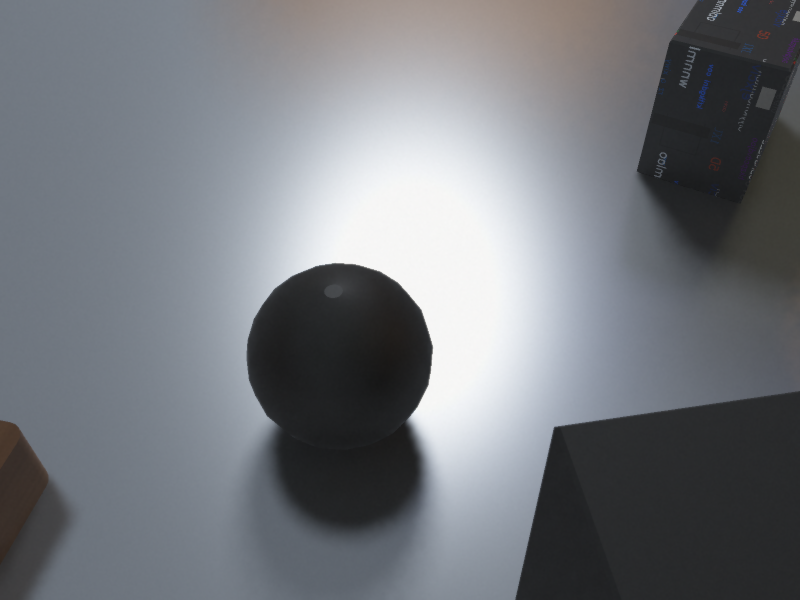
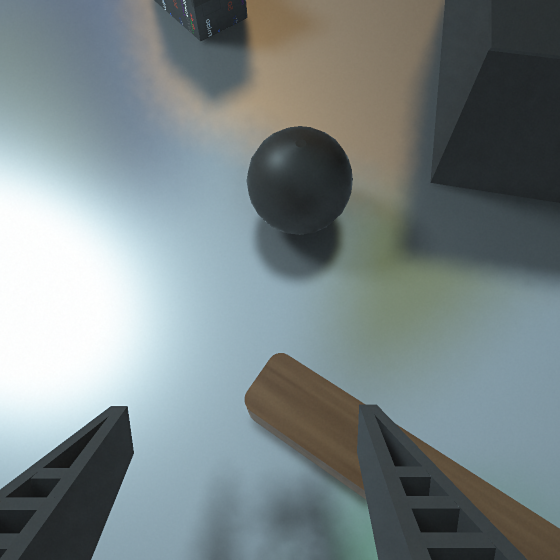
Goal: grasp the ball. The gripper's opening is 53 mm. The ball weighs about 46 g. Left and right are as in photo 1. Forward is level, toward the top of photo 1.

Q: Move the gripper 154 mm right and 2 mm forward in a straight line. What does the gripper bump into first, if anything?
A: Nothing
